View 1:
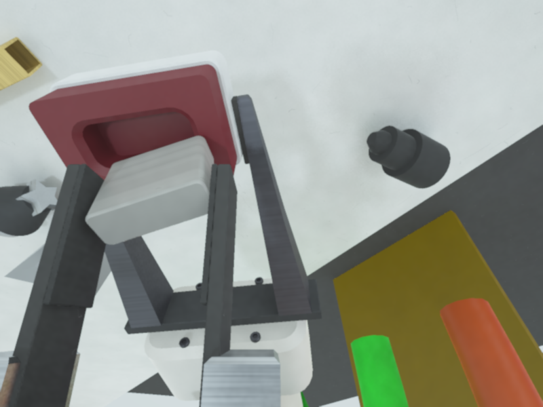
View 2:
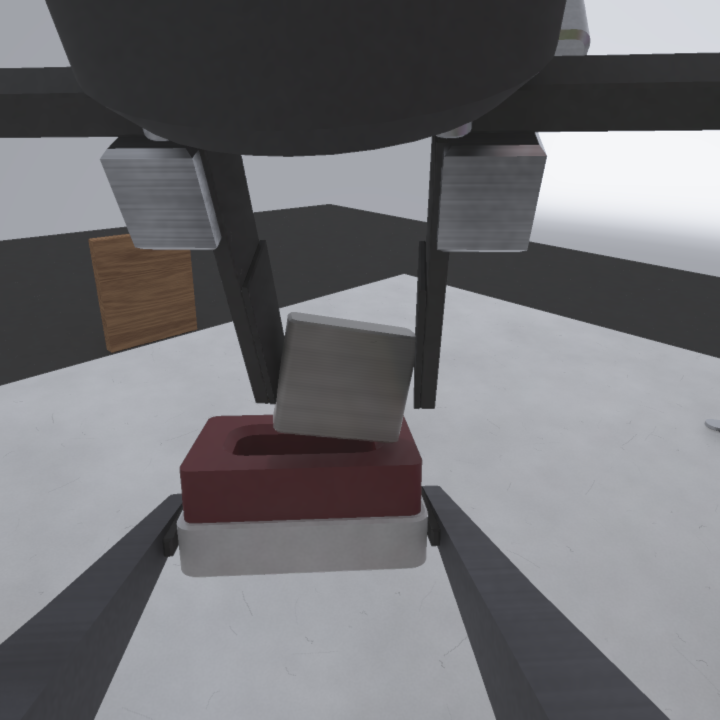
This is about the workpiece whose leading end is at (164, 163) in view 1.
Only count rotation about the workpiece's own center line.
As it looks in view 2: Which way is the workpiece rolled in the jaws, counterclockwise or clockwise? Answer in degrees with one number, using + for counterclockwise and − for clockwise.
15.0

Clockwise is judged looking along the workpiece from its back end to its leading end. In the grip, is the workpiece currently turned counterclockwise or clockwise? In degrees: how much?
counterclockwise, 15.0 degrees

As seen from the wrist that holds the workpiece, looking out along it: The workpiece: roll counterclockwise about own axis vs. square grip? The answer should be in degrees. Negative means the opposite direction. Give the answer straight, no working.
15.0

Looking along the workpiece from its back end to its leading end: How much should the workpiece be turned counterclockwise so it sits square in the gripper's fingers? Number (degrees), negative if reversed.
-15.0
